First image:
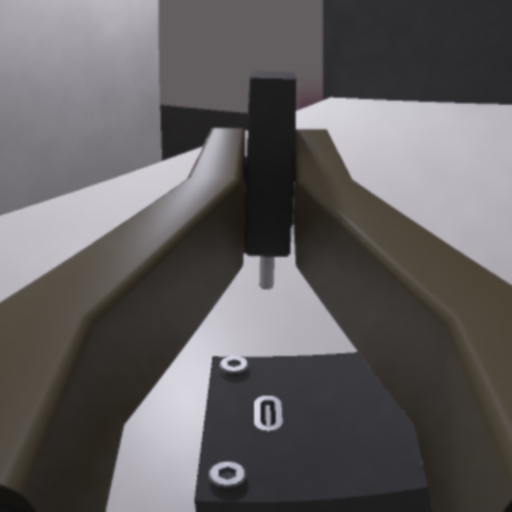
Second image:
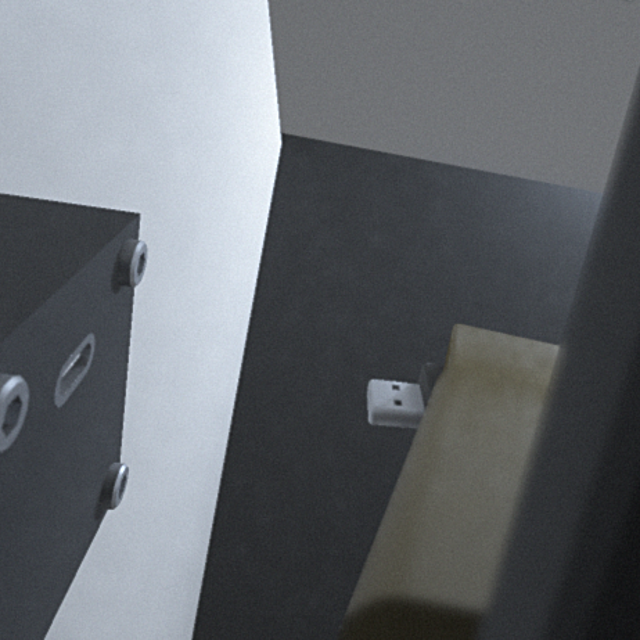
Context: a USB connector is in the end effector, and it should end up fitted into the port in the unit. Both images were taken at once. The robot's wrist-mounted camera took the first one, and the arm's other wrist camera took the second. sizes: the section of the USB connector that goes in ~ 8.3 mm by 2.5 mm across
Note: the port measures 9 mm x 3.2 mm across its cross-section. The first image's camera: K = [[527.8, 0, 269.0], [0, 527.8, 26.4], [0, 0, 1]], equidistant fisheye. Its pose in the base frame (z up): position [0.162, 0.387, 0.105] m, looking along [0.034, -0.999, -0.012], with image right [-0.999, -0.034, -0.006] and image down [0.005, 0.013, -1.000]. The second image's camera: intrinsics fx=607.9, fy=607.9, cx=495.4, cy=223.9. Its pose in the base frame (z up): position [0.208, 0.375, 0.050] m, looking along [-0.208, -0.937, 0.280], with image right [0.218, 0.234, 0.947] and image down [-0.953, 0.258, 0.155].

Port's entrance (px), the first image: (268, 412)
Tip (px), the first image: (266, 279)
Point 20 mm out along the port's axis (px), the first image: (267, 338)
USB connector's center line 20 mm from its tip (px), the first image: (269, 172)
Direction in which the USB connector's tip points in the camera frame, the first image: [-0.03, 1.00, 0.01]
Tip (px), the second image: (369, 400)
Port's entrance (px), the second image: (75, 368)
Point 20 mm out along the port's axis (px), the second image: (254, 382)
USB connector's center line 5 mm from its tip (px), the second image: (407, 404)
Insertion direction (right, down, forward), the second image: [-0.95, -0.16, -0.28]
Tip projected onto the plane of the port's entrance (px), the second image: (67, 378)
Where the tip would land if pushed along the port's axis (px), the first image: (267, 419)
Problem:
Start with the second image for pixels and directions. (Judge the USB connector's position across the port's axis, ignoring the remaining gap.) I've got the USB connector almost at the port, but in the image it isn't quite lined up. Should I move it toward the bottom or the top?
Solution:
top
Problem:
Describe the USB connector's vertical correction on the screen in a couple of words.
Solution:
Move it up
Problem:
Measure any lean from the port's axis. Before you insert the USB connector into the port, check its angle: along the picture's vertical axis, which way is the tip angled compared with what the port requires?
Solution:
Up
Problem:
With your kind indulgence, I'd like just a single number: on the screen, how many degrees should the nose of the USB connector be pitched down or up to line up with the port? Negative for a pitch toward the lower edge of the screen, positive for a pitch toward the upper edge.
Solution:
-2°
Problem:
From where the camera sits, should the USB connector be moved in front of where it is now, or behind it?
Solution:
behind
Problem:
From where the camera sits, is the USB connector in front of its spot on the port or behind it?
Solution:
in front
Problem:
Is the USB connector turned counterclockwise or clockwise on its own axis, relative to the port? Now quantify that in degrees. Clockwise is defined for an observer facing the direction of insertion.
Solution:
Clockwise, 1°
